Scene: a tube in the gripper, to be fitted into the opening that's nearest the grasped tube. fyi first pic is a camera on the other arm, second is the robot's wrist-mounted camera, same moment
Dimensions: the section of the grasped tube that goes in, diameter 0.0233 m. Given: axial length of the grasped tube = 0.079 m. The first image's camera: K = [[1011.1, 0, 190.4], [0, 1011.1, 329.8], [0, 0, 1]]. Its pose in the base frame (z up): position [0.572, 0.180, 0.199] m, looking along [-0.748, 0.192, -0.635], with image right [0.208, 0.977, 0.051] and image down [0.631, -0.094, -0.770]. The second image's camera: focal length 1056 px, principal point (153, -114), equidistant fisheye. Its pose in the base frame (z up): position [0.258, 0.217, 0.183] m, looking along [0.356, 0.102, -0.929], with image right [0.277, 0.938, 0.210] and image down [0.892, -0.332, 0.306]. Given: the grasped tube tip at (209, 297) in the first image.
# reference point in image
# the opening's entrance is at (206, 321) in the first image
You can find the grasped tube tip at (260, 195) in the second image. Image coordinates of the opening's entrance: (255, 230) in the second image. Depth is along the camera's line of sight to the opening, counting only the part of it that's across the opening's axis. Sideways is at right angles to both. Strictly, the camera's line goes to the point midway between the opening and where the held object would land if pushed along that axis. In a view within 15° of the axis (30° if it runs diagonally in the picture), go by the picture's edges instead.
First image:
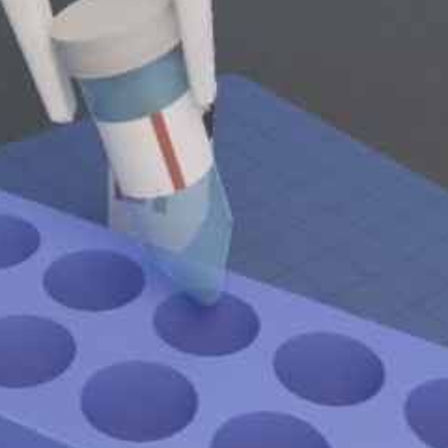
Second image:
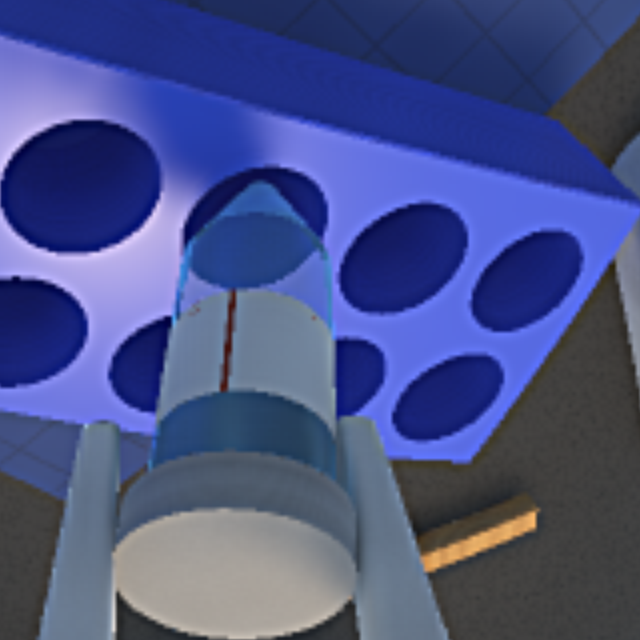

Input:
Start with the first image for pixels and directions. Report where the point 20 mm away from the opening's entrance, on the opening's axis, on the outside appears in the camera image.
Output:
(211, 256)

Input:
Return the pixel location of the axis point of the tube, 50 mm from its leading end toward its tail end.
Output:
(151, 128)

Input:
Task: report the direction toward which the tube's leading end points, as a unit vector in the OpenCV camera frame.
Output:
[0.28, 0.75, 0.60]

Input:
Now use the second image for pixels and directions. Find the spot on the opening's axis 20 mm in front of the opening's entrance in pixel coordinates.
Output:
(291, 301)

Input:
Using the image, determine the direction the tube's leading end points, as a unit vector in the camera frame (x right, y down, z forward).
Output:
[0.12, -0.32, 0.94]

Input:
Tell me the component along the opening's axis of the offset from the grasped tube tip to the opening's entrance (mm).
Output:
1.1 mm

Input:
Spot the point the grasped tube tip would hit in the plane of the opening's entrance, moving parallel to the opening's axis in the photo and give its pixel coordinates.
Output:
(258, 192)

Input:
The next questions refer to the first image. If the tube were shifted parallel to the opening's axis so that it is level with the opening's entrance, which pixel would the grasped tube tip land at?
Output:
(208, 301)

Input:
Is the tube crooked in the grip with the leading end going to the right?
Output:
Yes

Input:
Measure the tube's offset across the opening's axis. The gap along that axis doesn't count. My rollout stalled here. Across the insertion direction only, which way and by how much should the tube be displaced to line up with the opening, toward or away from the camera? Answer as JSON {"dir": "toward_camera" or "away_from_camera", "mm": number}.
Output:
{"dir": "toward_camera", "mm": 8.4}

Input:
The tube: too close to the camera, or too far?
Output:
Too far

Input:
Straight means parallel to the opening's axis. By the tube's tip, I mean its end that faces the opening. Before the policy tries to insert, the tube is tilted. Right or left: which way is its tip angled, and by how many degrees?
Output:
Right, 19 degrees

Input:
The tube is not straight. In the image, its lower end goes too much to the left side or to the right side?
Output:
right

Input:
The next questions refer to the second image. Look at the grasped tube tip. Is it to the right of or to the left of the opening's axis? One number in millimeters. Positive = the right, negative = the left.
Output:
3.5

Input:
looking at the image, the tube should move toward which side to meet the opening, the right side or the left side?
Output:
the left side
